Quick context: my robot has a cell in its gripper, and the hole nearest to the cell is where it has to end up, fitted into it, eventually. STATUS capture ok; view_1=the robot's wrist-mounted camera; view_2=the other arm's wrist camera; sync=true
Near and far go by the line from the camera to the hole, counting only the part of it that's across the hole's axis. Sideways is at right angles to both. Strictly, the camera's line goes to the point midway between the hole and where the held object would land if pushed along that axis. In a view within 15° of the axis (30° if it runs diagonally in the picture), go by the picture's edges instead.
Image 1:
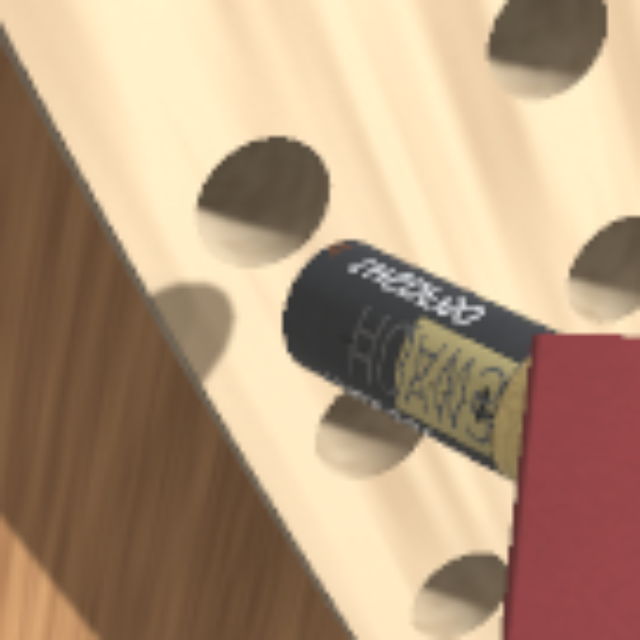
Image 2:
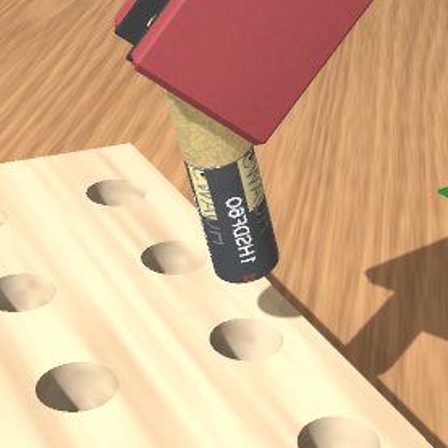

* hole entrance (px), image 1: (264, 203)
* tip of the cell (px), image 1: (333, 304)
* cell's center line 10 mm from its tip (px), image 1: (422, 349)
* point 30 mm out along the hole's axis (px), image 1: (435, 407)
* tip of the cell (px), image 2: (247, 263)
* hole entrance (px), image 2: (246, 338)
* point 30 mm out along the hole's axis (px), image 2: (257, 170)
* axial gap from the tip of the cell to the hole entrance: 13 mm
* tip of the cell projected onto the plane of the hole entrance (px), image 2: (242, 331)
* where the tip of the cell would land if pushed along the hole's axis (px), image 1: (268, 226)

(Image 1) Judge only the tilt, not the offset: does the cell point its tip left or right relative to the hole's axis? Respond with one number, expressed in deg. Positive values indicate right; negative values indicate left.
-17

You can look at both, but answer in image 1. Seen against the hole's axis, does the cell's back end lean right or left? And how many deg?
17 deg right

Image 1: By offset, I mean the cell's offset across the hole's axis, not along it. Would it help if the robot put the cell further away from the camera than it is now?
No

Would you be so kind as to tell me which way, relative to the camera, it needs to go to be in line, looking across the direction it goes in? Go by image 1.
Toward the camera
